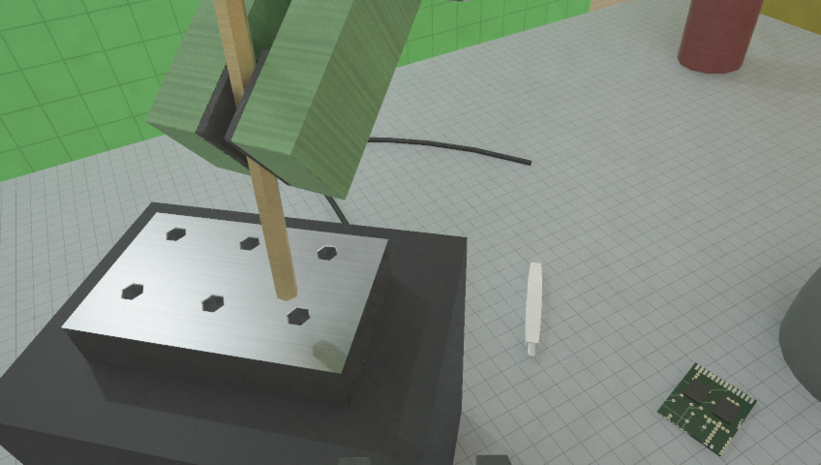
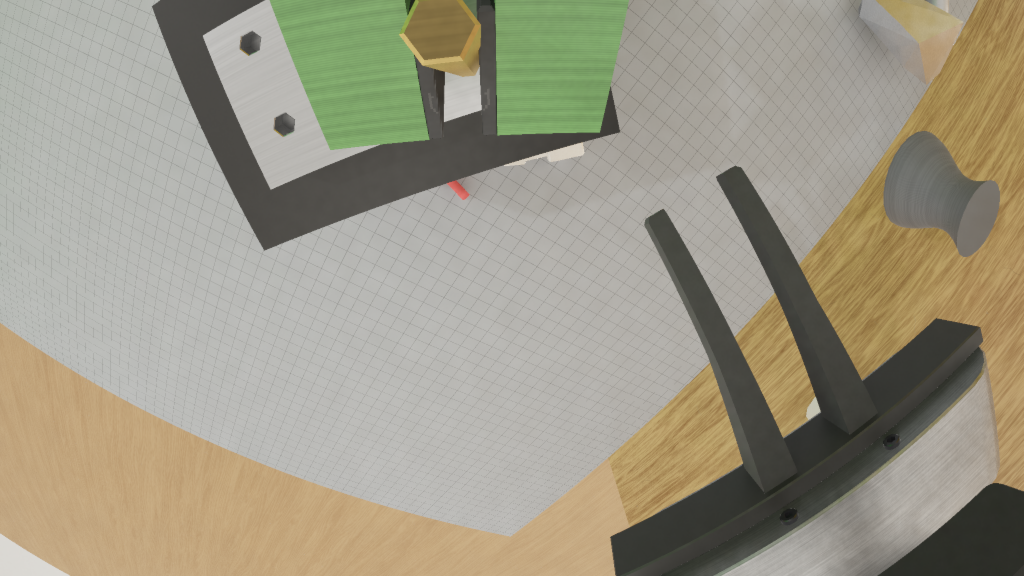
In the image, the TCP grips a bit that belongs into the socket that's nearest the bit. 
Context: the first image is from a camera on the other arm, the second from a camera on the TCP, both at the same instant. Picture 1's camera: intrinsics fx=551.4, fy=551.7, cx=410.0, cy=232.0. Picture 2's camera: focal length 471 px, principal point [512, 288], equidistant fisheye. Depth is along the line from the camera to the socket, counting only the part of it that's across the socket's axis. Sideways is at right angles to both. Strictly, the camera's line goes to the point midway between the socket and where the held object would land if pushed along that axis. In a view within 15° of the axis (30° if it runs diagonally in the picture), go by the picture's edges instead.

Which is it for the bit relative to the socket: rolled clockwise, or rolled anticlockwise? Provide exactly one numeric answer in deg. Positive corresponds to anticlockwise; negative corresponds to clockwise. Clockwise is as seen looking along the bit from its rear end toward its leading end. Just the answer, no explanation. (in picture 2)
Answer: -12
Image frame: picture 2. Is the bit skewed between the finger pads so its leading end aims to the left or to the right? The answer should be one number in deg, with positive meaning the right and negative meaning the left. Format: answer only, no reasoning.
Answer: 0
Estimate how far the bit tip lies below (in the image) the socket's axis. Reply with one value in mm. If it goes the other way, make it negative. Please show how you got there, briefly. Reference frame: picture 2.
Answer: Leading end at [468, 65], socket at [464, 54]
Gap along the axis ≈ 10.6 mm
Pushed straight in, it lands at [467, 61]
Its miss has a component of 7.4 px toward the bottom of the picture
Scale that way ≈ 3.97 px/mm
Offset = 7.4 / 3.97 = 1.9 mm
So: +1.9
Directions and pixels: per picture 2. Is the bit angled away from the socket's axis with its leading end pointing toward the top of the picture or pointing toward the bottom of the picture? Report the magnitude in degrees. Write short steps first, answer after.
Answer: Leading end at [468, 65]
50 mm back along its center line: [457, 51]
If it were straight, that would be at [477, 104]
The difference has a component of 53.1 px toward the top of the picture
At about 8.04 px/mm, that's 53.1 / 8.04 = 6.6 mm
Its rear end leans asin(6.6 / 50) = 8° that way, so its leading end points toward the bottom of the picture
So: 8° down
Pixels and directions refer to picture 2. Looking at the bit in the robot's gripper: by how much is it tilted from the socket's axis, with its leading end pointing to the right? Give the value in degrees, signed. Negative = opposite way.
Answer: +3
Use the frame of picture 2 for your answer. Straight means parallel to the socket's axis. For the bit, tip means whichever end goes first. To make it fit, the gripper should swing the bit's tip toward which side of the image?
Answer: Left
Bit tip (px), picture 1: [287, 294]
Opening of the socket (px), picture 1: [298, 315]
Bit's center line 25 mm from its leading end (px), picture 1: [270, 209]
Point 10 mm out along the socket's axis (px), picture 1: [291, 290]
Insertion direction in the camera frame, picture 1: [0.05, 0.73, 0.68]
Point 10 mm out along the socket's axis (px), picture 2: [465, 57]
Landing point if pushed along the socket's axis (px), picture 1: [295, 321]
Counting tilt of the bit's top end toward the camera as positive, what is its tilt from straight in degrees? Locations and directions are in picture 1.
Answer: -7°
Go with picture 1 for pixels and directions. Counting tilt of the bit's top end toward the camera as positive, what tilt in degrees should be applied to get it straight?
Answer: 7°
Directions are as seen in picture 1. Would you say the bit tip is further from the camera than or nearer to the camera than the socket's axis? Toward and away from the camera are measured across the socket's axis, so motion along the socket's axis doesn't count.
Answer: Nearer
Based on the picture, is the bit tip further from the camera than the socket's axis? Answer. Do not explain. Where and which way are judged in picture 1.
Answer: No
